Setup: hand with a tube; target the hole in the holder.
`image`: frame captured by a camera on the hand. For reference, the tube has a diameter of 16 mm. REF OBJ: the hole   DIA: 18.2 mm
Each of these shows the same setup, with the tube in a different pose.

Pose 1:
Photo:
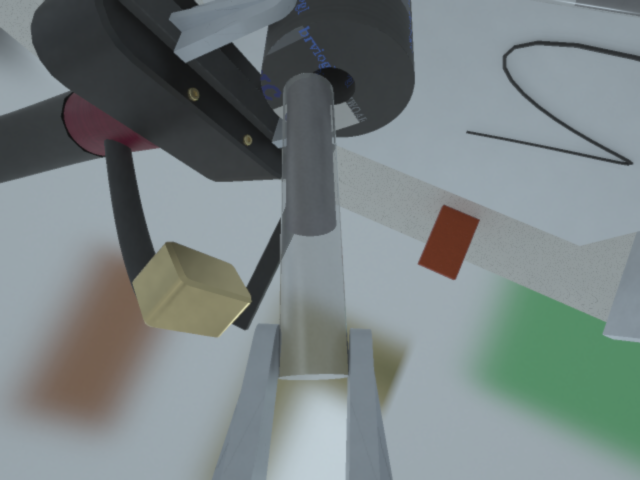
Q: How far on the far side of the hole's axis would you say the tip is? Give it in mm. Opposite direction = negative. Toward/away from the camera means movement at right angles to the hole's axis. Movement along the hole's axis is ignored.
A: -11
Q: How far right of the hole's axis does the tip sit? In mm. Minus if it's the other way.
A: -7
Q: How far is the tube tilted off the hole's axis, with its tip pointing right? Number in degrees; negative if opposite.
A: -5
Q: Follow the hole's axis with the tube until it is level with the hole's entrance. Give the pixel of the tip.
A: [311, 60]
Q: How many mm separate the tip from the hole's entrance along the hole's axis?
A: 13 mm

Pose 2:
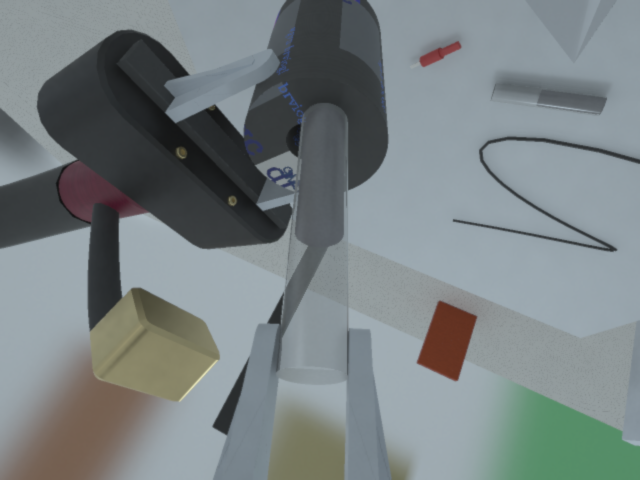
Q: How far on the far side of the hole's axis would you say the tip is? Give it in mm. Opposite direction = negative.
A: -13
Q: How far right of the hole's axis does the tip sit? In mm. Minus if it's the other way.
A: 5
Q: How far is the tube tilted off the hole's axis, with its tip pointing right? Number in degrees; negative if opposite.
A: -2
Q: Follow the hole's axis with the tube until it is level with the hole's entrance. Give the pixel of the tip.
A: [325, 114]
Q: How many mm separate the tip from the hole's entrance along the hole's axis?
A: 4 mm

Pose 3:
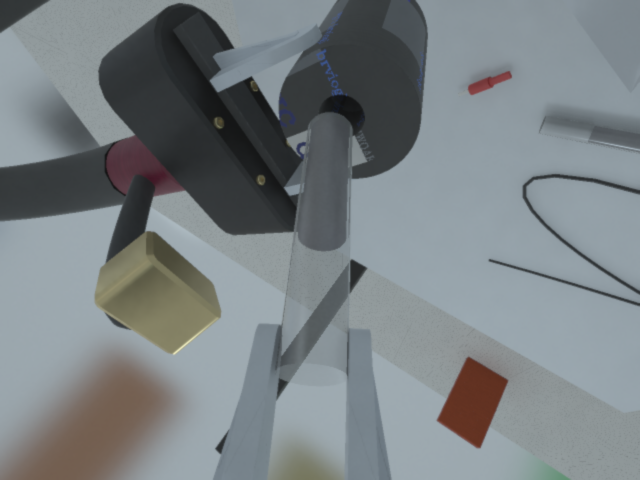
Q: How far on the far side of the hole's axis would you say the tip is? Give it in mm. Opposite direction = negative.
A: -1
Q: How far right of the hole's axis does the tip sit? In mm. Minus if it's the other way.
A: -2
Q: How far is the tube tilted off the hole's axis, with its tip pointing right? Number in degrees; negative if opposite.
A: -10
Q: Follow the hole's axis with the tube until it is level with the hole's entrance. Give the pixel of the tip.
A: [337, 112]
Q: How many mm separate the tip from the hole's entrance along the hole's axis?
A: 13 mm

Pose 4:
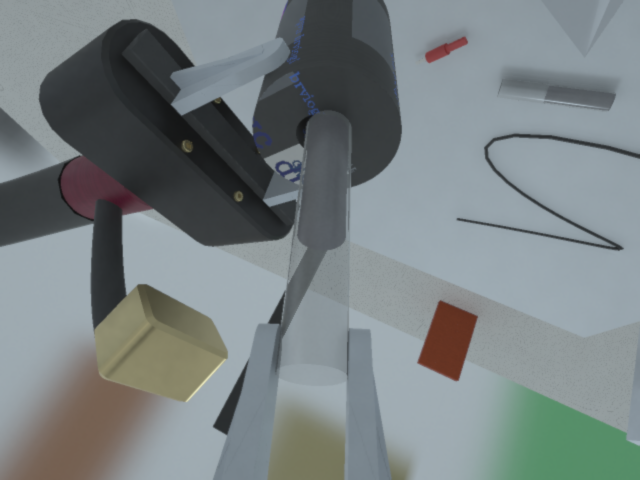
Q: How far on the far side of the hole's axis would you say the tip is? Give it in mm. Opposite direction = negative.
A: -5
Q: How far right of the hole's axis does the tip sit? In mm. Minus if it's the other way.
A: 3
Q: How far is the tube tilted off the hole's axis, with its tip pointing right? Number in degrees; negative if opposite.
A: 0
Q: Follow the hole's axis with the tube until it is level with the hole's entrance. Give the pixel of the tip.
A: [329, 123]
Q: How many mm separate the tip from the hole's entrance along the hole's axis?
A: 3 mm

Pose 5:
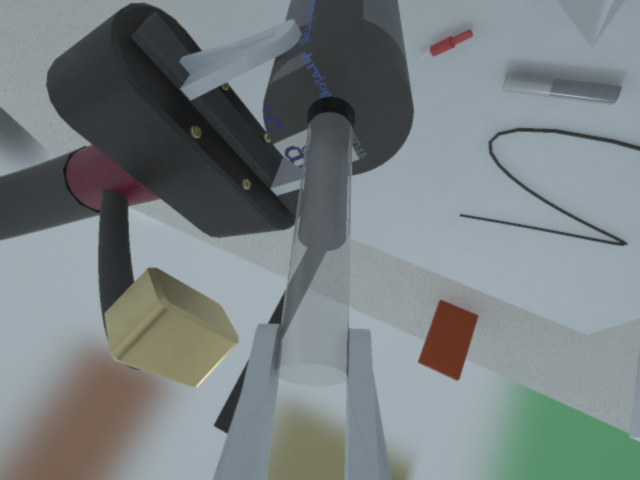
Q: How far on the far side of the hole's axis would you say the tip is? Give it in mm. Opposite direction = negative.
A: 0
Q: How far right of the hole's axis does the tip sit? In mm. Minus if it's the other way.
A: 0
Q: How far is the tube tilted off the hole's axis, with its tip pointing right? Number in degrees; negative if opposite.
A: 0
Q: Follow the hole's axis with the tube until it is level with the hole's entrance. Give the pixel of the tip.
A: [331, 118]
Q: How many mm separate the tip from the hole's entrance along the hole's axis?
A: 7 mm

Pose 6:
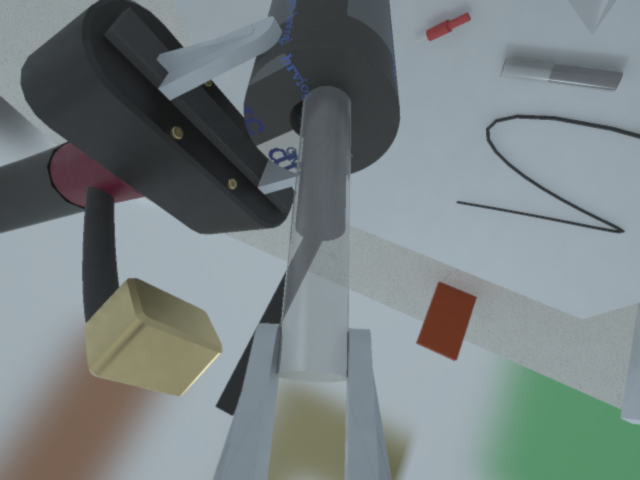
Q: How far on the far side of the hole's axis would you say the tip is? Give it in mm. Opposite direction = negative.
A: -9
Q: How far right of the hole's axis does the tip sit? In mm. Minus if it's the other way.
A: 4
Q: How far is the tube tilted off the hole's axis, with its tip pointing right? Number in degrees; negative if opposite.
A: -1
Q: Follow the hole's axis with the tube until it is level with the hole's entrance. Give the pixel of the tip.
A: [327, 100]
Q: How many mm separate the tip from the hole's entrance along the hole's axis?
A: 2 mm

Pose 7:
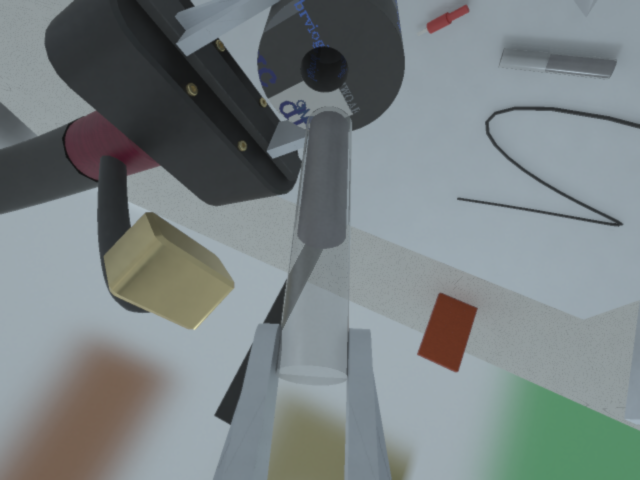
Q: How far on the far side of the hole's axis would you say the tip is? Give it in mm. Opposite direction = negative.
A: 6
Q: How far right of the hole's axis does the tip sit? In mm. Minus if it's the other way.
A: 4
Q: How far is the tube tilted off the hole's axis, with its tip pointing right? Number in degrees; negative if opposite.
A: 0
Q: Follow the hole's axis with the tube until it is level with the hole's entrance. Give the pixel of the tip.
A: [332, 86]
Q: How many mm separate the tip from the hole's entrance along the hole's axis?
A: 24 mm

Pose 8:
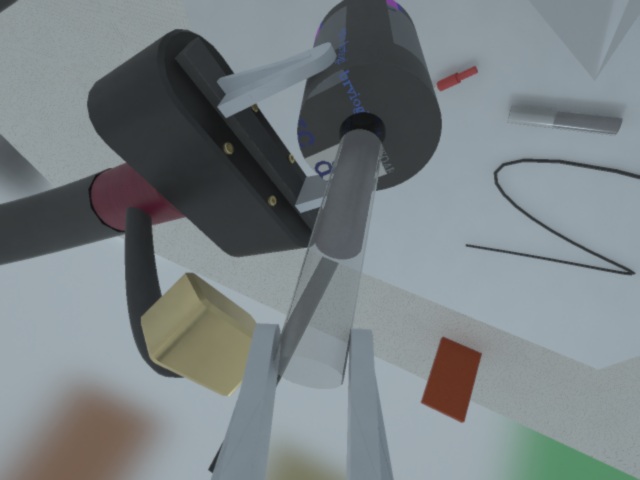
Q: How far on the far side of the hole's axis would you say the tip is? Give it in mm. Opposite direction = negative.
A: 0
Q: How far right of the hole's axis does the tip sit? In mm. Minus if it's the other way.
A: -1
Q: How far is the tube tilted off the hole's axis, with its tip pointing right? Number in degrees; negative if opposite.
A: 8
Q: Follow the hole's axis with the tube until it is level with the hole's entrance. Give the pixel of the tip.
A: [360, 133]
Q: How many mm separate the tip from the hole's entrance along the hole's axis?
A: 10 mm
